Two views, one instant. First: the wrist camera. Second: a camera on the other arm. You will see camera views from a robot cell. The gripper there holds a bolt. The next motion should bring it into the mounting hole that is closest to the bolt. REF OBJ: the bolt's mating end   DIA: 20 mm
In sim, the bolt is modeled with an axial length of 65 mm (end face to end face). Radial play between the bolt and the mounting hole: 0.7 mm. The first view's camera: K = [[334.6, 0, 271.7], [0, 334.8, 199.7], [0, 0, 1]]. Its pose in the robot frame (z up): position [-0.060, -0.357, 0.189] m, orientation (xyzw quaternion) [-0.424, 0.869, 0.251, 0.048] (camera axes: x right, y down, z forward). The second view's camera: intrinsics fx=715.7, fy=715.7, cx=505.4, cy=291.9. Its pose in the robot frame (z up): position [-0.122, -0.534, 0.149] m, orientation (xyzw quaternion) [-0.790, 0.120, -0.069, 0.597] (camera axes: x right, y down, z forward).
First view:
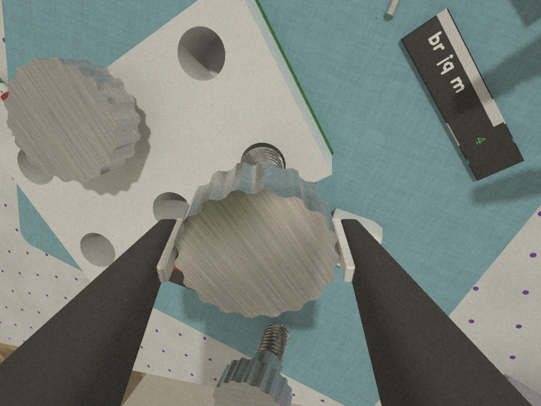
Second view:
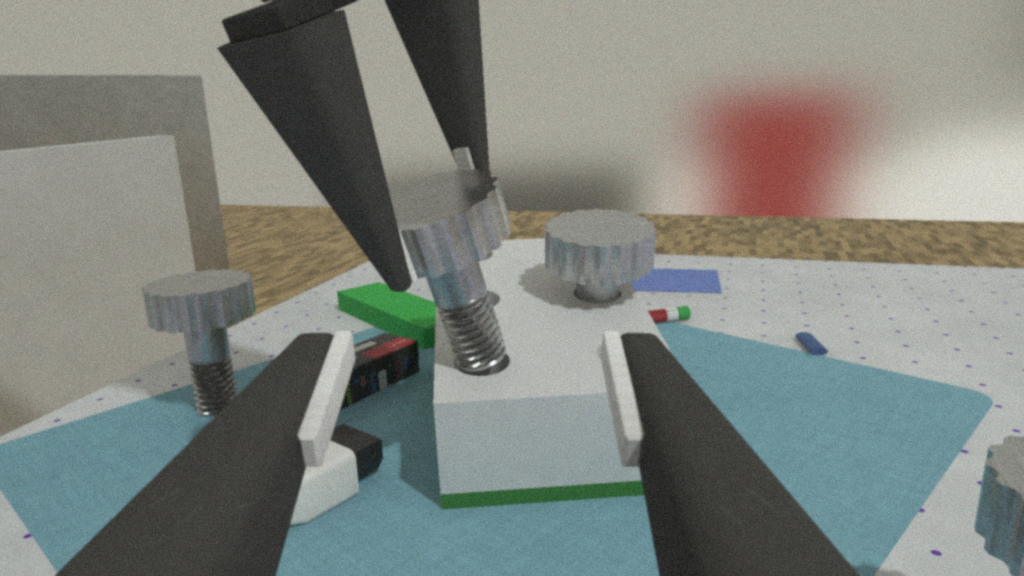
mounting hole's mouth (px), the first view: [262, 165]
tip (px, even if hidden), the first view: [262, 166]
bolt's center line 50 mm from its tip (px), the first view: [258, 230]
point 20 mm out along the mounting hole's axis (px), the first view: [253, 177]
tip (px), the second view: [481, 356]
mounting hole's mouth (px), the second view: [481, 361]
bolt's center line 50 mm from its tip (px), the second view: [442, 239]
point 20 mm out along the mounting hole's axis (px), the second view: [479, 313]
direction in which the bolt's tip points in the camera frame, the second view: [0.26, 0.84, 0.47]
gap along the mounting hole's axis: 0.0024 m
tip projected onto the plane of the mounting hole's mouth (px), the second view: [482, 361]
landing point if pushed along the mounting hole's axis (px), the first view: [263, 165]
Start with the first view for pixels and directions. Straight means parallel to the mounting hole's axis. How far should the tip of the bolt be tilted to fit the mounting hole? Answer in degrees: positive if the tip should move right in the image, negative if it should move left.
+9°
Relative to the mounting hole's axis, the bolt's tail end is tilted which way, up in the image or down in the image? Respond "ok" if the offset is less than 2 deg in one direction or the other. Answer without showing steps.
down
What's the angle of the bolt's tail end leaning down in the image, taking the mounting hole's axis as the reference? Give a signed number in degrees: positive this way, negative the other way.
11
